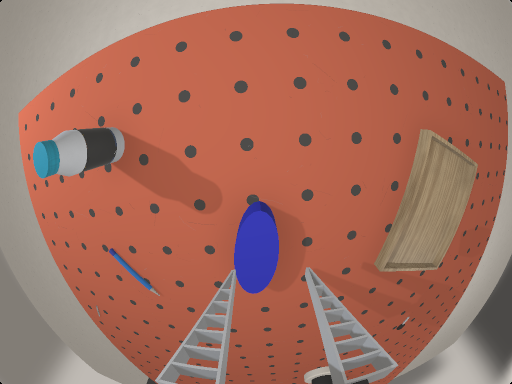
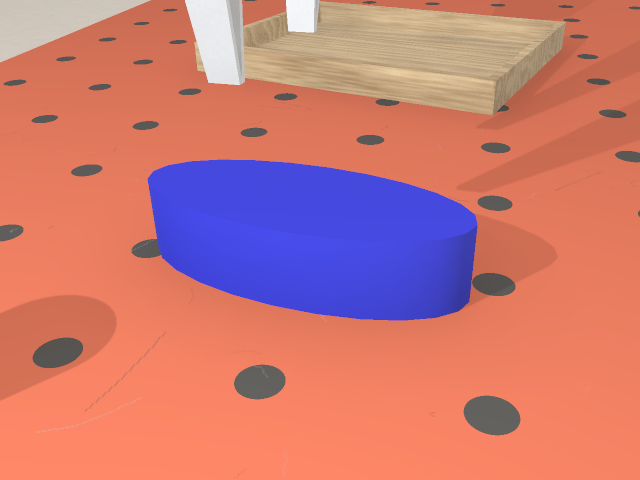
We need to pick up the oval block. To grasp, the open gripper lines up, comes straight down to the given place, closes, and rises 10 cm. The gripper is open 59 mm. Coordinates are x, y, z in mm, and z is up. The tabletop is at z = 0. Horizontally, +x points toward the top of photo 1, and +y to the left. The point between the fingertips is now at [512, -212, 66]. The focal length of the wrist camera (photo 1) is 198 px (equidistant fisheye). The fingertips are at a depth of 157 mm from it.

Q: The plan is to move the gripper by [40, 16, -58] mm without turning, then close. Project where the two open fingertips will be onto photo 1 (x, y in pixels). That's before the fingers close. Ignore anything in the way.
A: [224, 204] and [282, 203]

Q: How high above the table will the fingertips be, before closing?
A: 8 mm

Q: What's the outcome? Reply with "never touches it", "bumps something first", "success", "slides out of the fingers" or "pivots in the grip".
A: slides out of the fingers
